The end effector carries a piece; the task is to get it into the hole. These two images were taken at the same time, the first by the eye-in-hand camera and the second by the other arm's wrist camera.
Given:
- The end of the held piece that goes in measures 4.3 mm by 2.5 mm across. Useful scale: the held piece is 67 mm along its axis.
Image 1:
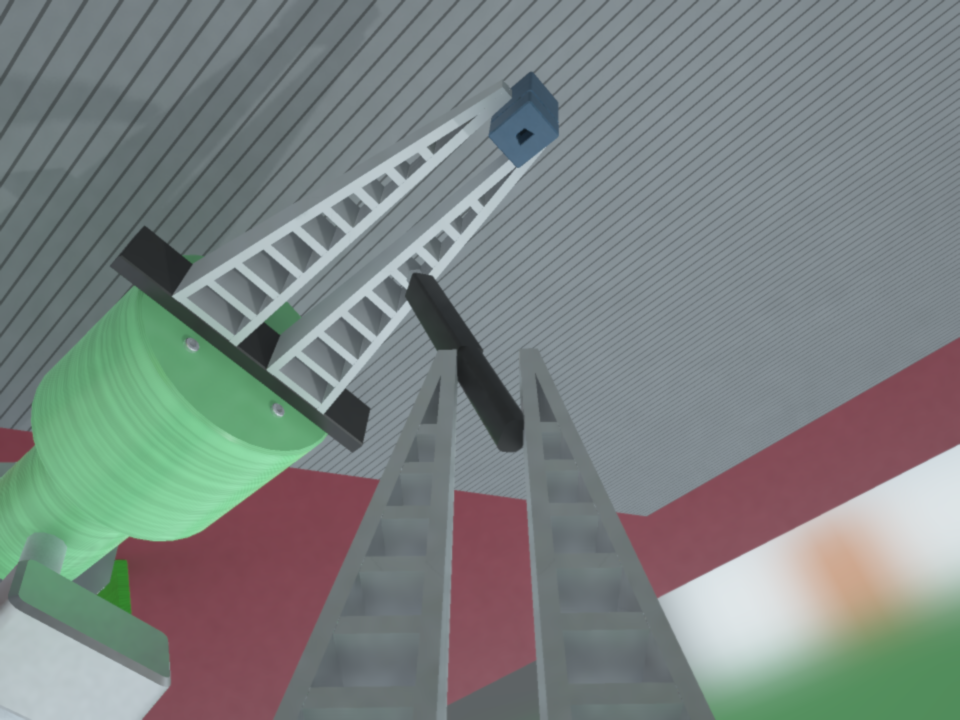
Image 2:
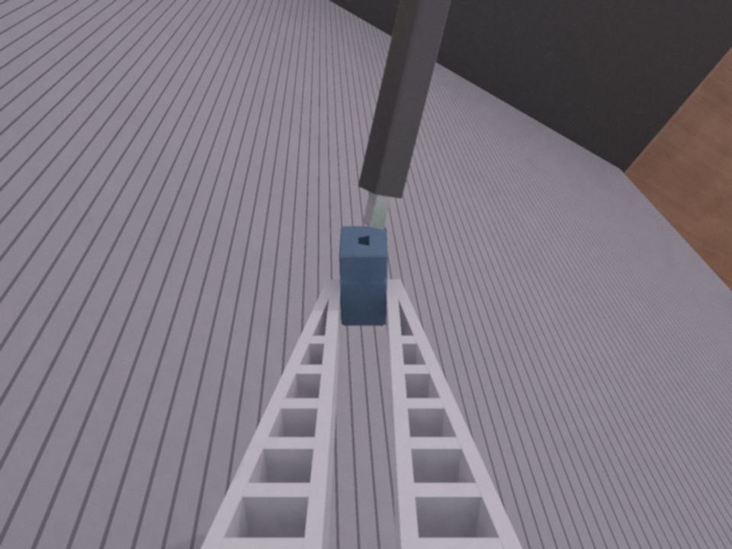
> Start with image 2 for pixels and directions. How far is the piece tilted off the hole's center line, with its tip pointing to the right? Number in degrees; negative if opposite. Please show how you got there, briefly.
Tip at (371, 225)
30 mm back along its center line: (412, 54)
If it were straight, that would be at (372, 57)
The difference has a component of 42.1 px to the right
At about 6.26 px/mm, that's 42.1 / 6.26 = 6.7 mm
Its tail end leans asin(6.7 / 30) = 13° that way, so its tip points to the left
=> -13

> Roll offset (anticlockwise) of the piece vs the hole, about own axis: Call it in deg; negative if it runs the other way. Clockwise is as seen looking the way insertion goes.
27

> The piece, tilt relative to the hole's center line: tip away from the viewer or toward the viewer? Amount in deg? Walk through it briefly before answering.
If it were straight, the piece would be seen about 58° from end-on
It's seen about 80° from end-on
Its tail end leans 80 - 58 = 22° away from the viewer, so its tip points toward the viewer
=> Toward, 22°

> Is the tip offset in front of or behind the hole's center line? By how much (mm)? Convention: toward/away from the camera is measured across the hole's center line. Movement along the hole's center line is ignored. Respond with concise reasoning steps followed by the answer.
Image 2: tip at (371, 225), hole at (363, 240)
Image 1: tip at (412, 275), hole at (523, 136)
Let g be the gap along the axis, d the offset away from image 2's camera, and s the offset to the right in image 2
s ≈ 1.7 mm
In image 2 it looks 2.6 mm out along the axis: 0.83 g + 0.55 d = 2.6
In image 1 it looks 35.3 mm out along the axis: 0.38 g - 0.64 d + 0.66 s = 35.3
Solving: g = 27.6 mm, d = -37.0 mm
=> In front, 37.0 mm

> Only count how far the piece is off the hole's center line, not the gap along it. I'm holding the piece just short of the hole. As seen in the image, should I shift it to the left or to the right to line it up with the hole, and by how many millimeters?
To the left, 1.7 mm

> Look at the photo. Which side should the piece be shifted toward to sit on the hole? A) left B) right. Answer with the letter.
A
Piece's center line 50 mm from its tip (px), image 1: (481, 385)
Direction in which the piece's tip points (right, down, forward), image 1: [-0.35, -0.52, 0.78]
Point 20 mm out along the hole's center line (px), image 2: (363, 169)
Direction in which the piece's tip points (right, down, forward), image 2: [-0.22, 0.94, 0.26]
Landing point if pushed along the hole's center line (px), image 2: (371, 337)
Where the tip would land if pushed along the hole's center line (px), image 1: (425, 223)
